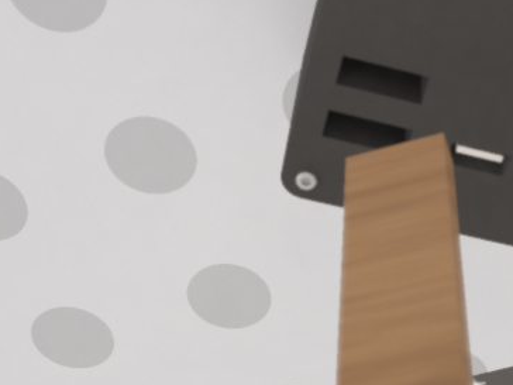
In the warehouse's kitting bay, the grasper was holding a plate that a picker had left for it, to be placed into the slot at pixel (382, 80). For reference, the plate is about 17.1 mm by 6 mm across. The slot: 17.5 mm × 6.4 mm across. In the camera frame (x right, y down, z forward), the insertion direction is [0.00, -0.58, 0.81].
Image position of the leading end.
(399, 159)

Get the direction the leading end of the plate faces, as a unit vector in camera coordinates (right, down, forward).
[-0.04, -0.59, 0.81]

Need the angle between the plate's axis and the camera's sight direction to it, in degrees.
33

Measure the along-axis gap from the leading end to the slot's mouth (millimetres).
34

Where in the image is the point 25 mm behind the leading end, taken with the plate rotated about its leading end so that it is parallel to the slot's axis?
(396, 247)

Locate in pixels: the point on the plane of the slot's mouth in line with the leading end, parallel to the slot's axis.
(402, 64)

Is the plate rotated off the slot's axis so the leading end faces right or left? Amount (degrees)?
2° left

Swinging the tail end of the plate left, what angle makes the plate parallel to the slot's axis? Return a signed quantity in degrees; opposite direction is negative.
2

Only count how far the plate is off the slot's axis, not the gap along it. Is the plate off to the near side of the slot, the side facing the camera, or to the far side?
near

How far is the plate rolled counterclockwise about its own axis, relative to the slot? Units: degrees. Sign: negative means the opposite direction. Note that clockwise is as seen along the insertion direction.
32

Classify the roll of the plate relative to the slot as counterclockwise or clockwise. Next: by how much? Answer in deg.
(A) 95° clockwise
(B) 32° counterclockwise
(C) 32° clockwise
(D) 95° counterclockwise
B

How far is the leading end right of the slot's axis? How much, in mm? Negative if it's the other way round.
4

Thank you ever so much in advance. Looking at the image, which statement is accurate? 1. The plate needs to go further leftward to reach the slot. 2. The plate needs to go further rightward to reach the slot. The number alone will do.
1

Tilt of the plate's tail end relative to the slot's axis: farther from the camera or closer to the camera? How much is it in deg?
0°

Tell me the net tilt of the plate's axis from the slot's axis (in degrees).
2
